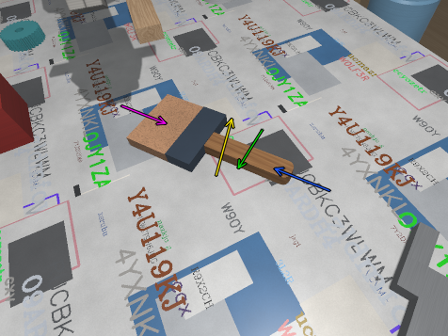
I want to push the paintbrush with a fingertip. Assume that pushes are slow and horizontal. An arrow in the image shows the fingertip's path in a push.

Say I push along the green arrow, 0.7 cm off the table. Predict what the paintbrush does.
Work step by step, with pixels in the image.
The push goes from (262, 130) to (238, 167).
In the image, it goes mostly down.
The center of mass is at (199, 138).
The push's line passes right of the center of mass.
Pushing down, right of the center of mass, turns it clockwise.
Answer: It slides, and turns clockwise by about 25° (seen from above).
